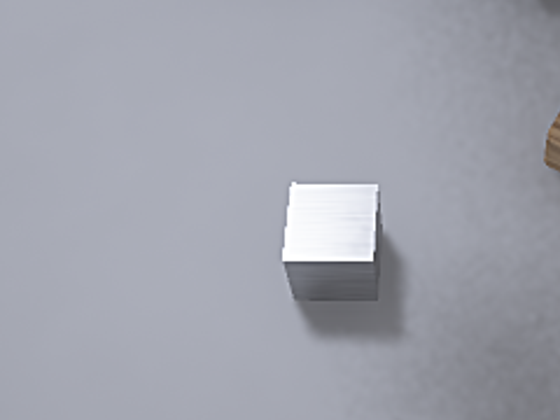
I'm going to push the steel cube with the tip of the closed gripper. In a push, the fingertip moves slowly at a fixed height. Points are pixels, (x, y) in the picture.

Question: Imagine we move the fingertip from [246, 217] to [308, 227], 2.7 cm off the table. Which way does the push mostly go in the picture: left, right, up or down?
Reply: right

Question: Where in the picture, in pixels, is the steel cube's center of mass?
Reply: [335, 243]

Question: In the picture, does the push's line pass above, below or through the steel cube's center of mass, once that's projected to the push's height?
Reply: Through it

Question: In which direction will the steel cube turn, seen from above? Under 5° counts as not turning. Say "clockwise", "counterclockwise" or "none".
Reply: none
